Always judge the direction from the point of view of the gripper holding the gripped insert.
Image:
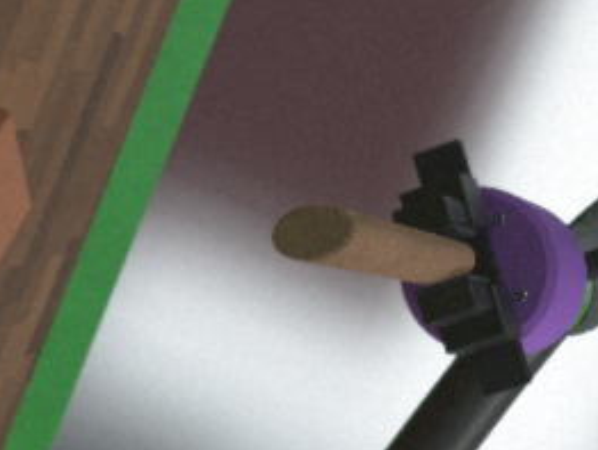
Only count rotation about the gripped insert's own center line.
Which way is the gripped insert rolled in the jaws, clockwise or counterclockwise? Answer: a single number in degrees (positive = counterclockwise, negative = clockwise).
+8

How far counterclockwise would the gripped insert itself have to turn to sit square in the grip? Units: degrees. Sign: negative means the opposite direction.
-8
